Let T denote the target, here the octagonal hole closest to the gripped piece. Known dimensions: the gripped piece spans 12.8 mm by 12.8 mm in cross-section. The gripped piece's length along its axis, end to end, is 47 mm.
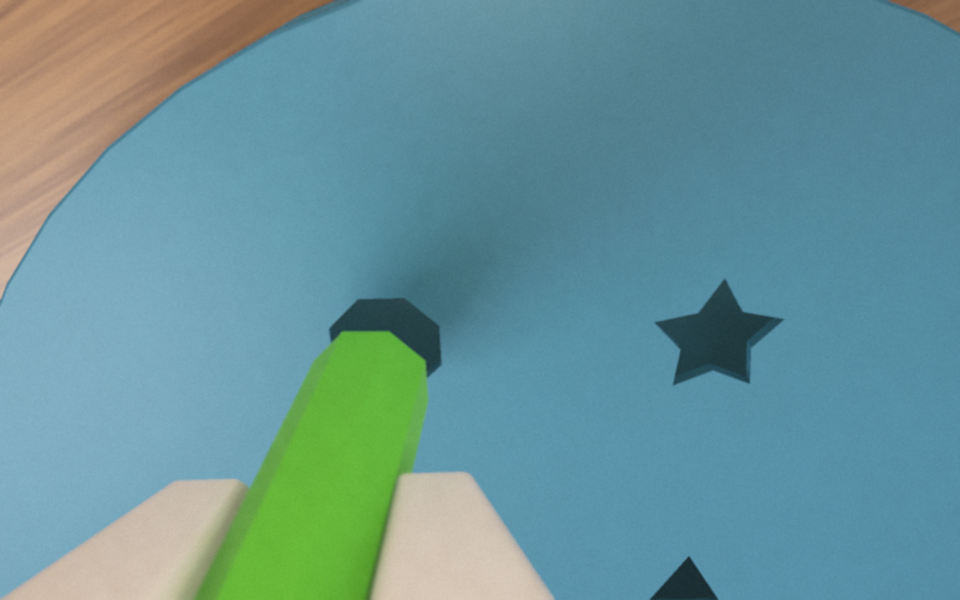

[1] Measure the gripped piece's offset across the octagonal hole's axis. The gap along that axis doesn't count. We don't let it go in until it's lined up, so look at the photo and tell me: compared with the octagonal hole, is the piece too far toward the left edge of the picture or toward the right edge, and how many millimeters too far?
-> Toward the left edge, 0.8 mm

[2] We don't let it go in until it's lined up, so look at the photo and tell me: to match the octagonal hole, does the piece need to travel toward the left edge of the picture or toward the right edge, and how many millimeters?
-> Toward the right edge, 0.8 mm

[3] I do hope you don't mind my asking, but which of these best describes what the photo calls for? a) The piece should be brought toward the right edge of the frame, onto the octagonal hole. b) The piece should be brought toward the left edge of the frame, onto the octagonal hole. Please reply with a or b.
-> a

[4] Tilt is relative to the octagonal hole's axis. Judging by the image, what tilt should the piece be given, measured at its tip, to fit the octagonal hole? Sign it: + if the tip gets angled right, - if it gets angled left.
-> -3.9°

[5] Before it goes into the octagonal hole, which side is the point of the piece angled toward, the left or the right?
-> It's angled toward the right.
